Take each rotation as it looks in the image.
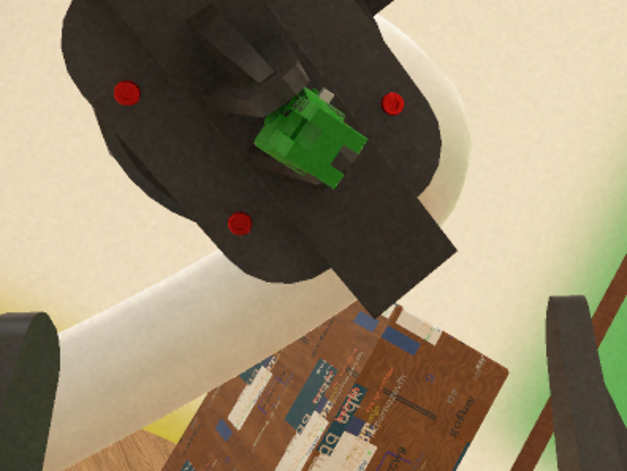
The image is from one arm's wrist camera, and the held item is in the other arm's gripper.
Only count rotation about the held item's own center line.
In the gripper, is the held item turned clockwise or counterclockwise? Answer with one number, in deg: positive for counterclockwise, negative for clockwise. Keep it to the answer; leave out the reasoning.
18
